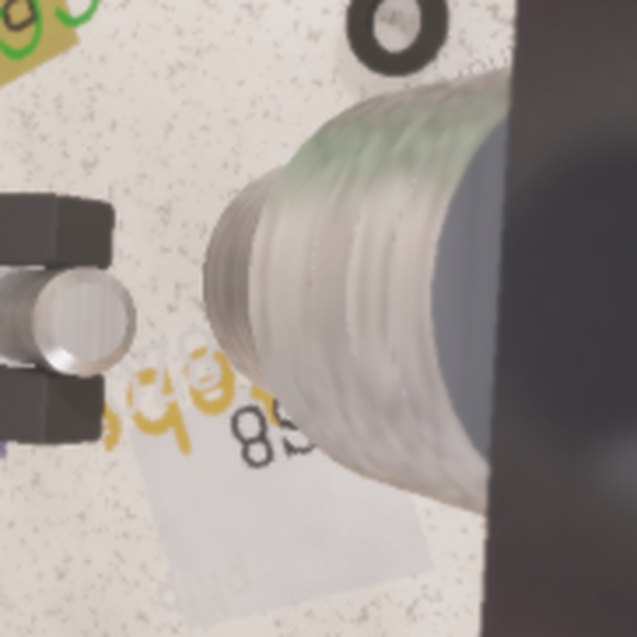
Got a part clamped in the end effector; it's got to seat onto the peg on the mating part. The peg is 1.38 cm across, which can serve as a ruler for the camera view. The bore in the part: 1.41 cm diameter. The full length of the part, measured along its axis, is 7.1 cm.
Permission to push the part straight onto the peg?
Not yet. Shift the part 5 mm down in the image. Then guide it straight on.
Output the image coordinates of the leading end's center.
(314, 281)
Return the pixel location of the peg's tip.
(90, 321)
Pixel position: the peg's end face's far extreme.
(127, 323)
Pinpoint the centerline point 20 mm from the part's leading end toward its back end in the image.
(428, 287)
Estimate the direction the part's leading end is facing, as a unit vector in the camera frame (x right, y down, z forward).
[-0.34, 0.00, 0.94]
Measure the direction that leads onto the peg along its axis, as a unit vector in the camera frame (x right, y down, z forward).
[-0.35, 0.02, 0.94]
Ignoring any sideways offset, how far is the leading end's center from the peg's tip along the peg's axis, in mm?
66 mm
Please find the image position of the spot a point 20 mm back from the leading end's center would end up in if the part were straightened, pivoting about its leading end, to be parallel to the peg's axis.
(433, 281)
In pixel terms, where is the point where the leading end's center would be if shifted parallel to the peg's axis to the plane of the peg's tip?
(92, 281)
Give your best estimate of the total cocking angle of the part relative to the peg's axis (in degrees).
2
